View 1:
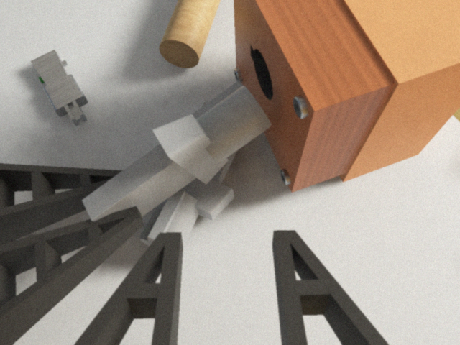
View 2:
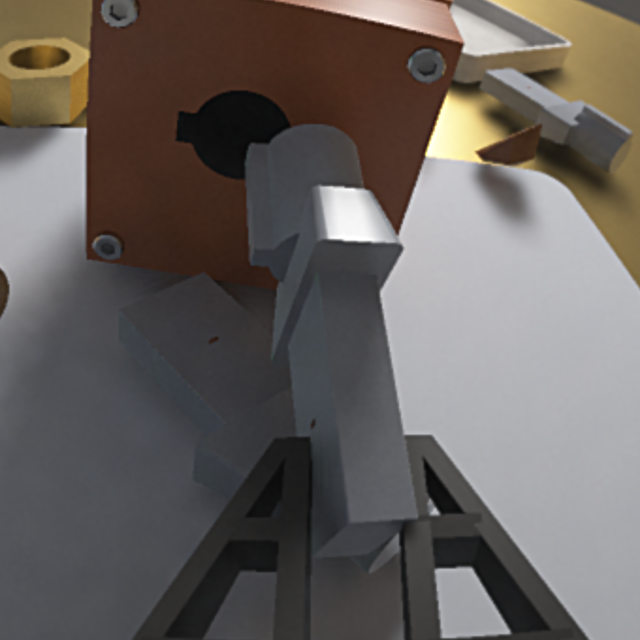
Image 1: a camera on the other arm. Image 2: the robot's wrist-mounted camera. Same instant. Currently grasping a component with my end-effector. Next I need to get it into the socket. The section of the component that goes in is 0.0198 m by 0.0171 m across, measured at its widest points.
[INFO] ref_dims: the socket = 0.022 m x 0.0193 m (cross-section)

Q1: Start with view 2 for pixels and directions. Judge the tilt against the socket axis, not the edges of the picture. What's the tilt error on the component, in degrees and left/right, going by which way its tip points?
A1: 10° left
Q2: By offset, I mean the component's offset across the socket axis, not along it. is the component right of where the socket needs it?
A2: yes
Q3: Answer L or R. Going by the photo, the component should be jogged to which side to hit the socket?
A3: L
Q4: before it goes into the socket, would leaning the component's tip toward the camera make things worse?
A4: yes
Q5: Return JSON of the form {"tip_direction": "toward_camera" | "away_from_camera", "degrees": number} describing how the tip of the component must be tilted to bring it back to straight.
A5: {"tip_direction": "away_from_camera", "degrees": 16}
